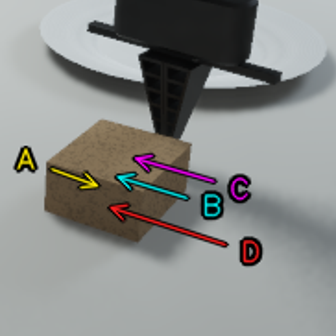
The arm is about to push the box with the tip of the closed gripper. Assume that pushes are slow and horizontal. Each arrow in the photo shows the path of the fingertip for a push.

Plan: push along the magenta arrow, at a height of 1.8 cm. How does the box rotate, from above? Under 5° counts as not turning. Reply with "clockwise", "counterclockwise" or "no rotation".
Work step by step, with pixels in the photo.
The push goes from [214, 181] to [136, 158].
In the photo, it goes mostly left.
The center of mass is at [118, 176].
The push's line passes above the center of mass.
Pushing left, above the center of mass, turns it counterclockwise.
Answer: counterclockwise
